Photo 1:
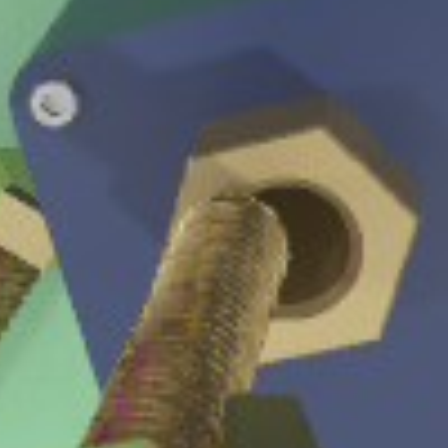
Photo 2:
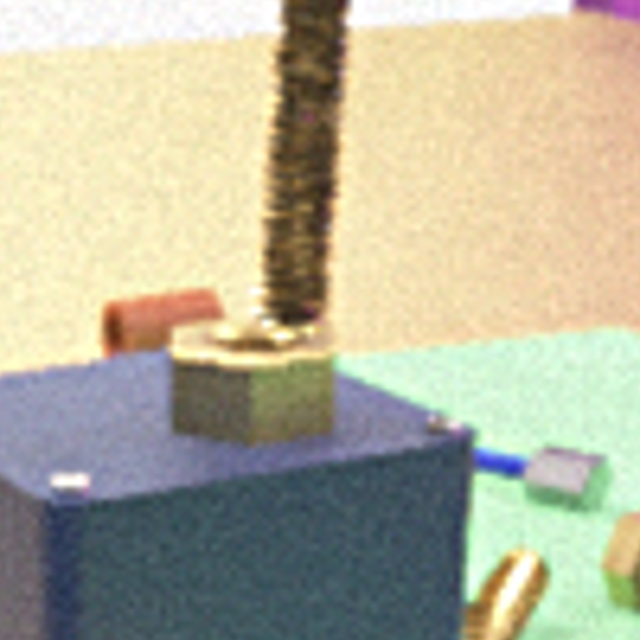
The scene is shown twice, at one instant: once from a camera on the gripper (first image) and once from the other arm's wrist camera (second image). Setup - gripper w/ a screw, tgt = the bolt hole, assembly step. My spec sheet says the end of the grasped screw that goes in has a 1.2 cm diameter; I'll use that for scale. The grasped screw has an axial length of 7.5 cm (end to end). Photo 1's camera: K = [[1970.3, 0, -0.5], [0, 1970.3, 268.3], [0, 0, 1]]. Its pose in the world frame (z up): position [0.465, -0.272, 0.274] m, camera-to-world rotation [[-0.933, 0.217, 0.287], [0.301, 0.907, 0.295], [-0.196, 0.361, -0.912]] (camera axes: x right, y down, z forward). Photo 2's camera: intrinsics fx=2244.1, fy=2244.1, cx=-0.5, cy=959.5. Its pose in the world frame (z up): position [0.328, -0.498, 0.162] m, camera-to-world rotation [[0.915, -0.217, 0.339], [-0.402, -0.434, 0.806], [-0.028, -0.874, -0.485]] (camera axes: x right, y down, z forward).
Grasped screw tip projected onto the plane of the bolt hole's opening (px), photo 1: [235, 238]
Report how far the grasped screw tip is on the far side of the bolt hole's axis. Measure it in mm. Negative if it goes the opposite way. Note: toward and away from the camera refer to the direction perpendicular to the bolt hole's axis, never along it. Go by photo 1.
-0.1
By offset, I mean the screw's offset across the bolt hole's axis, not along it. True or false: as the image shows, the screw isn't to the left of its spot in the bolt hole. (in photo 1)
False
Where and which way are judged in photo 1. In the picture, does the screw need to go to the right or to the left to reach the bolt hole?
It needs to go to the right.
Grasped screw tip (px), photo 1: [233, 244]
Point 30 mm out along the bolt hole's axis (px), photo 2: [259, 125]
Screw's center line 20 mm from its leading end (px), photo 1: [206, 318]
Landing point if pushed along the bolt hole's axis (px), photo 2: [290, 337]
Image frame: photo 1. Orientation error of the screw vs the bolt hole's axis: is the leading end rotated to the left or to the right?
Right
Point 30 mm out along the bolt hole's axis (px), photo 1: [264, 367]
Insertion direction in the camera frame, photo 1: [0.20, -0.36, 0.91]
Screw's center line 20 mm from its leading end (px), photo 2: [301, 183]
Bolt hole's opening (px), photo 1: [285, 249]
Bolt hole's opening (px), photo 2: [254, 338]
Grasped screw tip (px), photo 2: [290, 324]
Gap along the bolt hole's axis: 1.9 mm
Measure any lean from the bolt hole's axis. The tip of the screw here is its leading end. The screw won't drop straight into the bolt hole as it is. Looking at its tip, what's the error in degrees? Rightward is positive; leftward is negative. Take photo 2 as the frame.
-2°
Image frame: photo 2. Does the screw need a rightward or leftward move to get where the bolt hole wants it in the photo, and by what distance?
Leftward, 5.3 mm
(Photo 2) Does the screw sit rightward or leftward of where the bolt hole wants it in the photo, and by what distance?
Rightward, 5.3 mm
